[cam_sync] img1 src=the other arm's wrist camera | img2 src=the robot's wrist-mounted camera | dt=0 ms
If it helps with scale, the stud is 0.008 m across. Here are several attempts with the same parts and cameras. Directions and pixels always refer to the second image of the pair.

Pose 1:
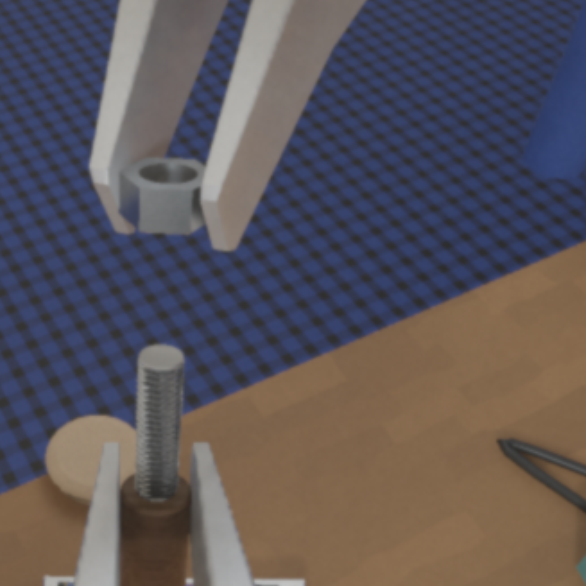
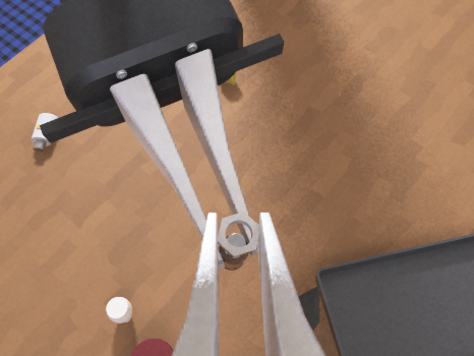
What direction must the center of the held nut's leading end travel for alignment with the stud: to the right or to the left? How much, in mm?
0.0 mm

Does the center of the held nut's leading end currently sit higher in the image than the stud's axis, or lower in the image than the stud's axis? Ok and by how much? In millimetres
0.0 mm

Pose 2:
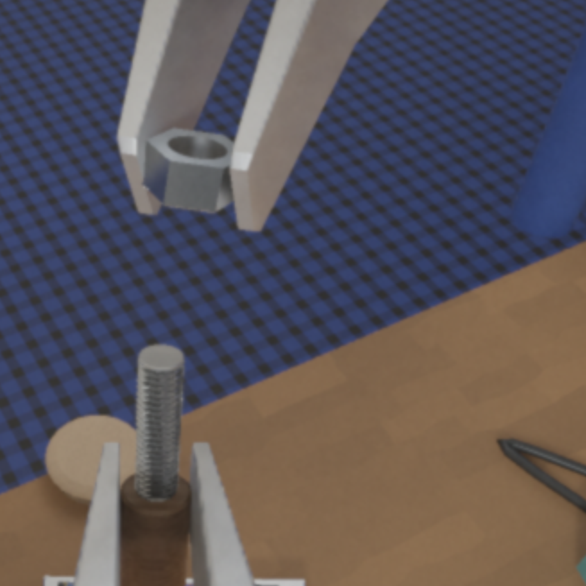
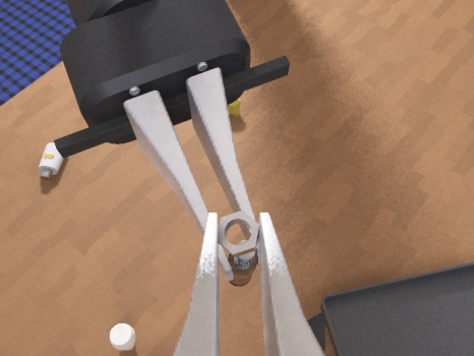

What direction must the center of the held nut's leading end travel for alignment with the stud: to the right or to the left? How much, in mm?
Right, 3.5 mm

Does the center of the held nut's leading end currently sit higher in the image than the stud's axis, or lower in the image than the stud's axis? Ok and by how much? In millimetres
Lower, 0.1 mm

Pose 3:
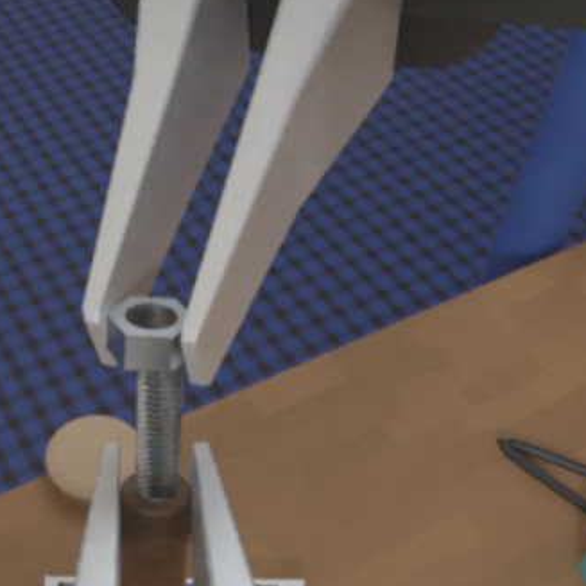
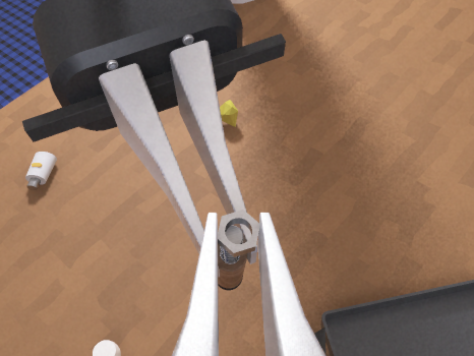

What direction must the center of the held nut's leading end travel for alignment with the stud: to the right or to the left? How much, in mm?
Left, 2.2 mm

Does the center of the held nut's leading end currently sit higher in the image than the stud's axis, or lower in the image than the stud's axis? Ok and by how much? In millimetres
Lower, 0.1 mm

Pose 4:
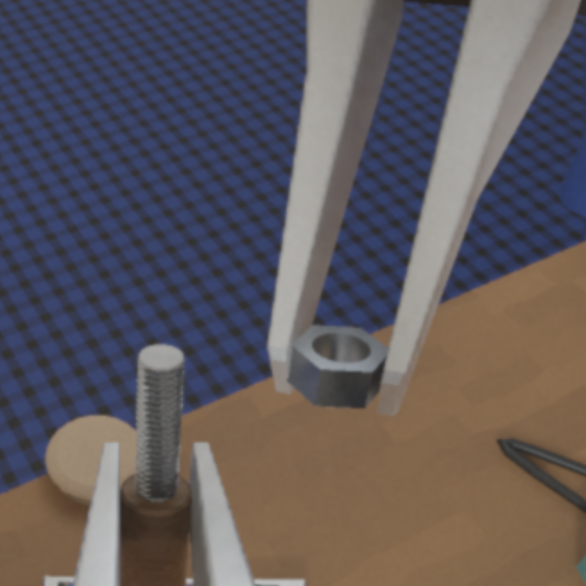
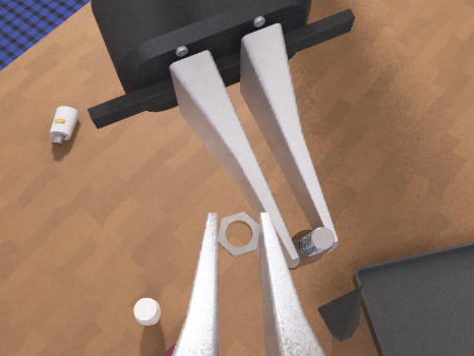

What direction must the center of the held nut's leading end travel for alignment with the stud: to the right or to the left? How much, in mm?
Right, 28.7 mm

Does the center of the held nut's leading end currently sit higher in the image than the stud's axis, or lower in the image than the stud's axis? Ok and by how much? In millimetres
Higher, 0.6 mm
